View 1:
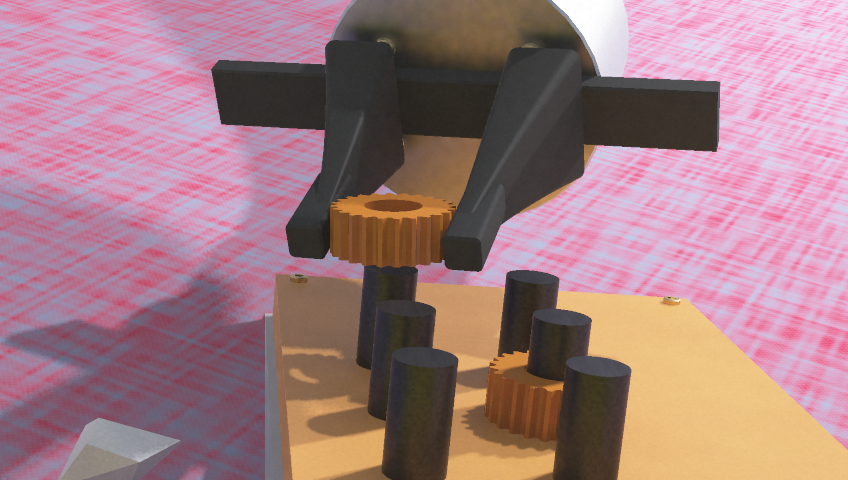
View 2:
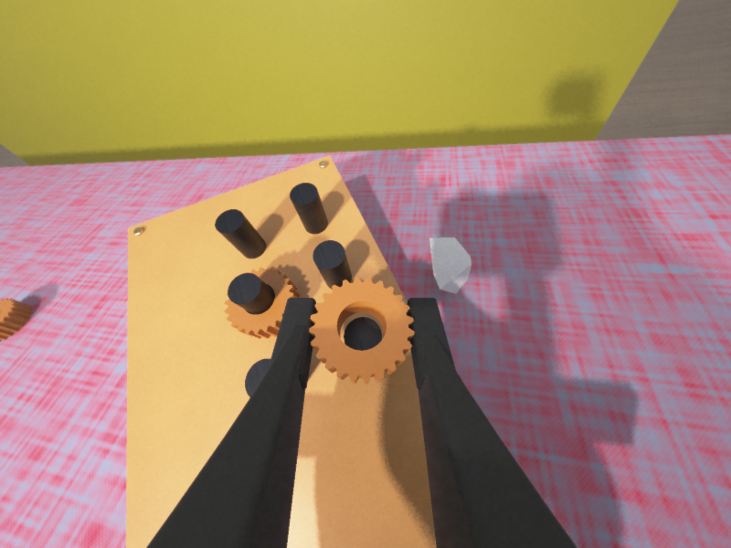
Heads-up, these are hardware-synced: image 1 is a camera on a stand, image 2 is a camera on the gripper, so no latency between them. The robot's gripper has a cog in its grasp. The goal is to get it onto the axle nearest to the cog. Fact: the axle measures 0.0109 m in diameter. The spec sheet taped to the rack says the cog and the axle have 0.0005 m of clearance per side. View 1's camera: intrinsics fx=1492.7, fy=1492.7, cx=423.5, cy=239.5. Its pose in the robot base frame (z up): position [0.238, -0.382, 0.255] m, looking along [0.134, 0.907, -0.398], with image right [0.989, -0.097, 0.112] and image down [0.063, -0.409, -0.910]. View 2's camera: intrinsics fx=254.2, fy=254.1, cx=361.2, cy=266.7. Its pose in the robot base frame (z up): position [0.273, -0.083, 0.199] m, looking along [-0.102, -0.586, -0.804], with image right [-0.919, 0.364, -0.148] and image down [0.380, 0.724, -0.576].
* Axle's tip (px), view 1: [391, 268]
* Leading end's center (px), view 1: [392, 252]
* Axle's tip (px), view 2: [362, 335]
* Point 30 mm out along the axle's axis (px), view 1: [404, 120]
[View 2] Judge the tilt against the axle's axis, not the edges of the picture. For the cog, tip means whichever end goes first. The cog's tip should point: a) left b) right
b
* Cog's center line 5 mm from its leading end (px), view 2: [361, 329]
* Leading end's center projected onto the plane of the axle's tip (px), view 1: [391, 268]
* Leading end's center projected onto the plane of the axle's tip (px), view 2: [362, 335]
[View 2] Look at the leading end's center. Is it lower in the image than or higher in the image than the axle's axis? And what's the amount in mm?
0.0 mm
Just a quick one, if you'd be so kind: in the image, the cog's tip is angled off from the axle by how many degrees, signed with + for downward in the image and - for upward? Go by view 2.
+2°
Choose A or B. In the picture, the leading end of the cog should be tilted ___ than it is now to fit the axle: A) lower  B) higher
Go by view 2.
B
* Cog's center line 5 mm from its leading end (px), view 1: [392, 228]
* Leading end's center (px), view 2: [361, 333]
